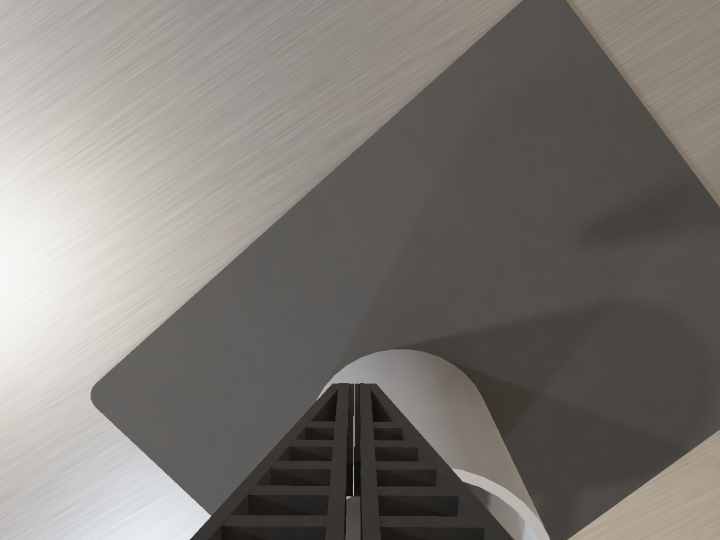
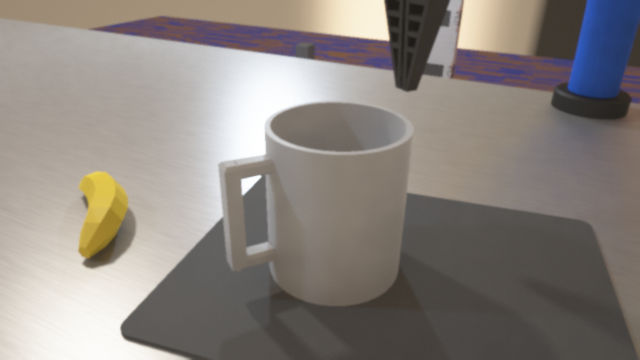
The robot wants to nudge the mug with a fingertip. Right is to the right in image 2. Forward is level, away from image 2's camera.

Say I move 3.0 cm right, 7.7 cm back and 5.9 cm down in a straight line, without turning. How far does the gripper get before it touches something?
All the way
